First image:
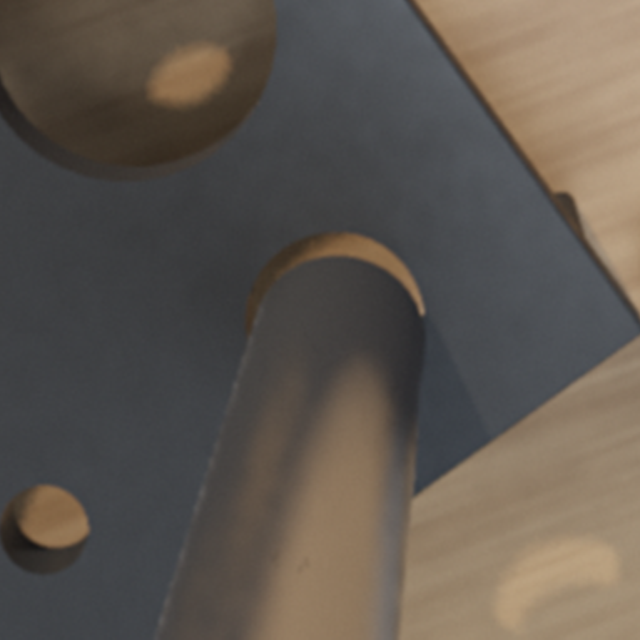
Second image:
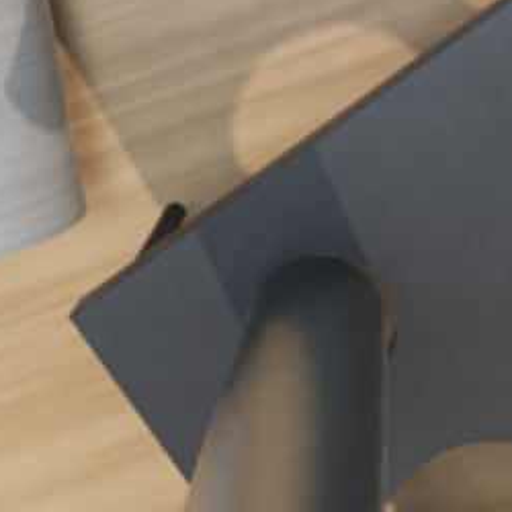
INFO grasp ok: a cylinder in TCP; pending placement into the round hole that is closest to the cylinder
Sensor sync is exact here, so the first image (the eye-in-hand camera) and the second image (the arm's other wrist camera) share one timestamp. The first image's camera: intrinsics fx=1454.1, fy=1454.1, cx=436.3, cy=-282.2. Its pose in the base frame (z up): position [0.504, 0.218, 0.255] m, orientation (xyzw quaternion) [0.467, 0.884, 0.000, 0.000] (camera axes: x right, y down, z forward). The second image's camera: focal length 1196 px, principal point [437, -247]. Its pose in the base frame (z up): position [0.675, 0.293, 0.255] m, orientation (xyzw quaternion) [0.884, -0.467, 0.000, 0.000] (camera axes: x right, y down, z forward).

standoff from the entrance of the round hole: 1 mm
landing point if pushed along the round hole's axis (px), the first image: [341, 327]
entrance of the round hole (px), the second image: [323, 327]
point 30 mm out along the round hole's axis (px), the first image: [316, 424]
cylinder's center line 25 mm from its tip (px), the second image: [306, 386]
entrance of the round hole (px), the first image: [334, 321]
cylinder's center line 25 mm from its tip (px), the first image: [319, 438]

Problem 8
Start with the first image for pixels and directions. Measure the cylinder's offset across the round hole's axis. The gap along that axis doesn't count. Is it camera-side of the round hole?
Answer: No.

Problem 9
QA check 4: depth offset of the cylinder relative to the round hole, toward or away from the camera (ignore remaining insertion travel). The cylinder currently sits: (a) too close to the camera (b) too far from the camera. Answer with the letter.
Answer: b

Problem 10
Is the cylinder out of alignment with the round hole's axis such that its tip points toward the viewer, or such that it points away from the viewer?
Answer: toward

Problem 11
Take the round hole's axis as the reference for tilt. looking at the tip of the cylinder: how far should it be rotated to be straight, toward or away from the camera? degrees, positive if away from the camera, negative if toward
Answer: +6°
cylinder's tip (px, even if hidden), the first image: [340, 331]
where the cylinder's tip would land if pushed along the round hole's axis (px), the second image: [317, 321]
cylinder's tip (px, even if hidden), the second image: [316, 325]

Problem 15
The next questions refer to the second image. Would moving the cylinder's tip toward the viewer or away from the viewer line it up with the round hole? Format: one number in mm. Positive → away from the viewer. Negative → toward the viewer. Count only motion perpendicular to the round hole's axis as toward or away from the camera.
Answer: 1
